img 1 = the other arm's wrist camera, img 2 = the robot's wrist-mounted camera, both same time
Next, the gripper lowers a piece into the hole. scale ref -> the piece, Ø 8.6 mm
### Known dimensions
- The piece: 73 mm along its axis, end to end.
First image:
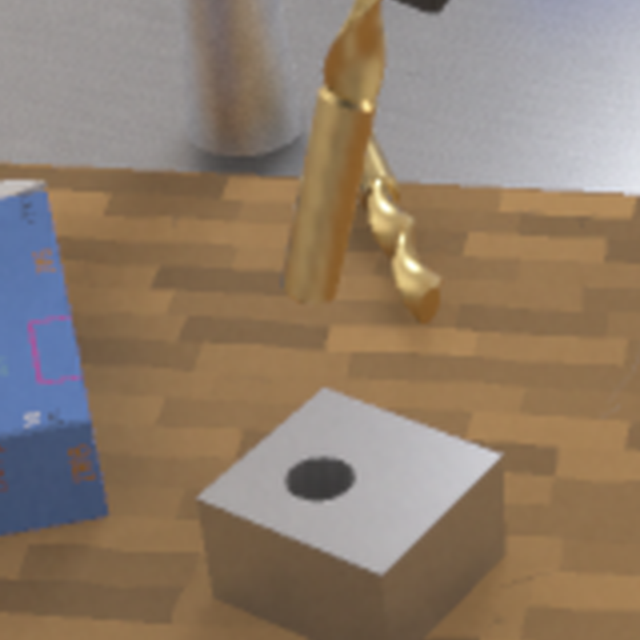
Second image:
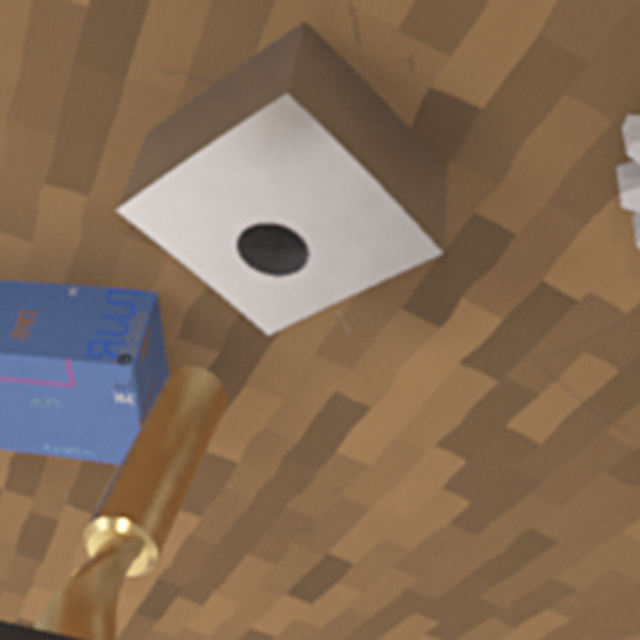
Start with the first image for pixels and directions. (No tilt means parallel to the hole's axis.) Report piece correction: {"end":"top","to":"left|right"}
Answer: {"end":"top","to":"left"}
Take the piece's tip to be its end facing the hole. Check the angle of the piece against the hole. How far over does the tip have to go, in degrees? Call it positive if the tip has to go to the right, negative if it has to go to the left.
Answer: +16°
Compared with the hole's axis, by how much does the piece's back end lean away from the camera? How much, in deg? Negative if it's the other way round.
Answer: 5
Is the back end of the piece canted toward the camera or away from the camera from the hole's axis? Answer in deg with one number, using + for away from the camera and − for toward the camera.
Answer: 5
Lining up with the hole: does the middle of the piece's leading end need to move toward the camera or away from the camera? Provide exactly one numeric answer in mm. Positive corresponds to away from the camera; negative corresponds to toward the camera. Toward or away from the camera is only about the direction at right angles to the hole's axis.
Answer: -5
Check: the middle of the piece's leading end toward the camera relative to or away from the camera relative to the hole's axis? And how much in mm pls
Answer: away, 5 mm
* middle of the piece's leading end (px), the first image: (307, 293)
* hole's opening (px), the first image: (320, 478)
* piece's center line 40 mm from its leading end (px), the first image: (359, 43)
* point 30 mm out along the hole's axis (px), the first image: (302, 321)
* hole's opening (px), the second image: (272, 250)
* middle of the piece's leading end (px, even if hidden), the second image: (197, 390)
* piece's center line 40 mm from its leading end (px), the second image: (95, 598)
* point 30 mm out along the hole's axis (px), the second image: (238, 397)
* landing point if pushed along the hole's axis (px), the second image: (238, 237)
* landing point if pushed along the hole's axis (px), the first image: (325, 457)
